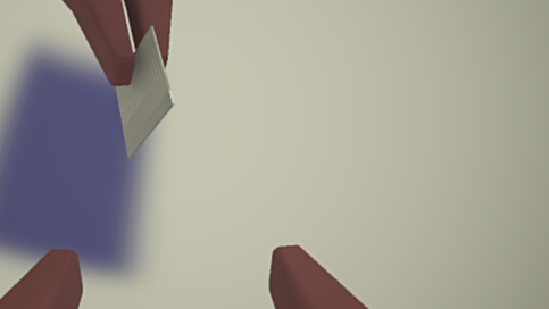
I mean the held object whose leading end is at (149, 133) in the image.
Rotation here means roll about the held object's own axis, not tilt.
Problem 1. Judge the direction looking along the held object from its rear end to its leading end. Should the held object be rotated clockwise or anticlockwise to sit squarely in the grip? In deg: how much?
18° clockwise
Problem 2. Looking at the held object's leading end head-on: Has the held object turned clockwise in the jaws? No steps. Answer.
Yes
